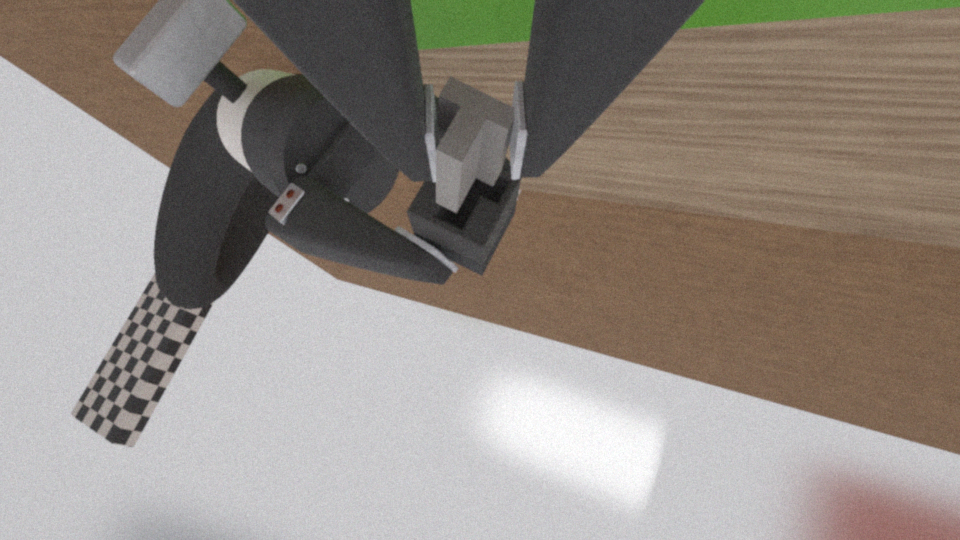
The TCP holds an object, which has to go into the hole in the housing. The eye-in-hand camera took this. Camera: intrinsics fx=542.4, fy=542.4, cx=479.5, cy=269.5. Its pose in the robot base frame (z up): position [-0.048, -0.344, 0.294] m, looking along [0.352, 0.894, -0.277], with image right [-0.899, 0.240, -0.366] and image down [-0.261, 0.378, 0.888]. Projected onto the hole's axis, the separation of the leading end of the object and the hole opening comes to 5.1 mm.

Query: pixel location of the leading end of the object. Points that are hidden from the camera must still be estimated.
(460, 182)
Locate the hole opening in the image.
(464, 193)
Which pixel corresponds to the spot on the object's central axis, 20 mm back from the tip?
(463, 154)
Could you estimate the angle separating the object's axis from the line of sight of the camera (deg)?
22
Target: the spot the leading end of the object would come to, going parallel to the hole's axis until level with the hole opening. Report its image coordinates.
(460, 189)
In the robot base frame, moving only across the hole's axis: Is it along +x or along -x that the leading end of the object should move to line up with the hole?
-x
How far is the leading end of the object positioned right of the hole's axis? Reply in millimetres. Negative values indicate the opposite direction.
-1.0
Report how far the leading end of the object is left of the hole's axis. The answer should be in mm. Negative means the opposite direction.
1.0
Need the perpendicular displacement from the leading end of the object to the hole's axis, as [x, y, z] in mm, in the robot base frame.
[-1.6, 0.5, 1.1]
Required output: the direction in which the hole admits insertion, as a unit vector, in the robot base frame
[0.27, 0.96, -0.02]
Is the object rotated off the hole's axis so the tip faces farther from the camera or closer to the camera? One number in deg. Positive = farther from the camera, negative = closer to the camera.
3
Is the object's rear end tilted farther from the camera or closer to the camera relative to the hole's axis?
closer
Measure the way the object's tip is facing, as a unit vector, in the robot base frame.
[0.35, 0.93, -0.04]
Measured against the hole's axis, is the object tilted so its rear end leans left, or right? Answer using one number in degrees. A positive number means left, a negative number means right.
-4
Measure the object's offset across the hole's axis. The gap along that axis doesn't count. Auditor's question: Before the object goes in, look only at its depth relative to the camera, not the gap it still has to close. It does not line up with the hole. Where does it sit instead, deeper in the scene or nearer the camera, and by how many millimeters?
Deeper in the scene, 1.7 mm
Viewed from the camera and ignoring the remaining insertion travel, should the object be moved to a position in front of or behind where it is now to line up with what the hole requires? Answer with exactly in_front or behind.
in_front
